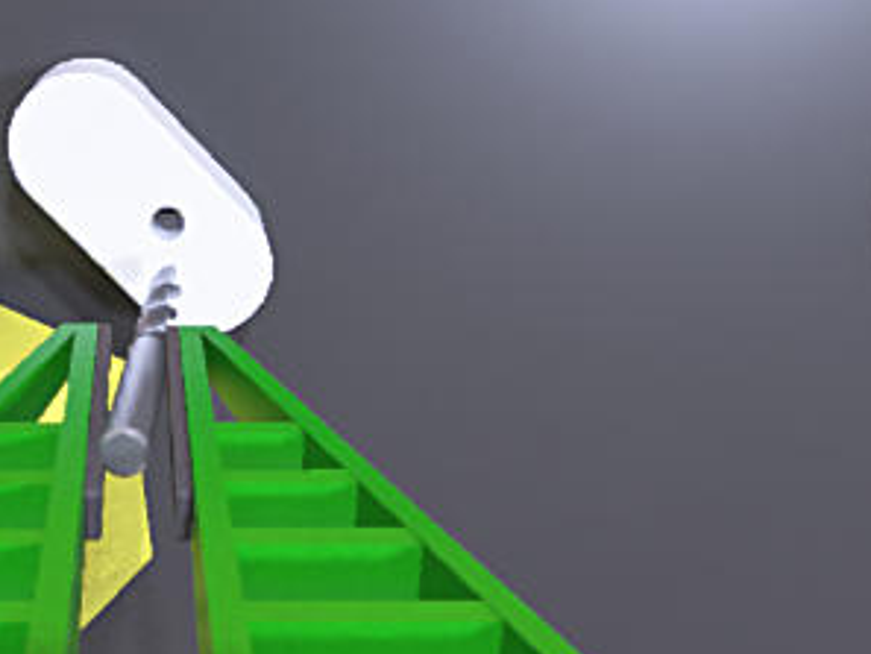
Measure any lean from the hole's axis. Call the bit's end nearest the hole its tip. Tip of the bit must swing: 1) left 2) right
1
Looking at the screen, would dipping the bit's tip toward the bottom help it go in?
No
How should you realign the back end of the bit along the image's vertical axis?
Tilt it down
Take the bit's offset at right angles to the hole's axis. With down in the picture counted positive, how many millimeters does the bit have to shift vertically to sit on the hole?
-5.0 mm
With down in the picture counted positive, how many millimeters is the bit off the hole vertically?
5.0 mm
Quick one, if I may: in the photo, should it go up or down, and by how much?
Up, 5.0 mm
